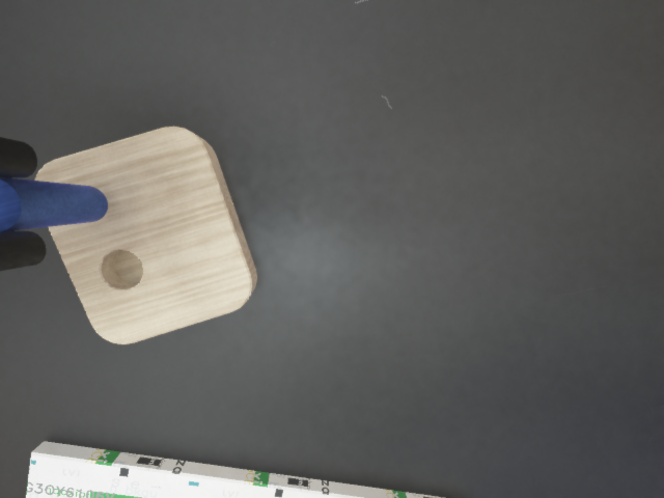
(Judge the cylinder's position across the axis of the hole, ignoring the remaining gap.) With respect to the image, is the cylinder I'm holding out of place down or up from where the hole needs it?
up
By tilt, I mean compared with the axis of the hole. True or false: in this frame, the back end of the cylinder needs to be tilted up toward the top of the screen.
True
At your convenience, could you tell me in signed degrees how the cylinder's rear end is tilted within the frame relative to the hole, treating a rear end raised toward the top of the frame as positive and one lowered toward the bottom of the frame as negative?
-1.8°
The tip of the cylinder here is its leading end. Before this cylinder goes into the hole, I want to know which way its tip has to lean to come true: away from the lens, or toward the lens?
Toward the lens
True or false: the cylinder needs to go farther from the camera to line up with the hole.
False
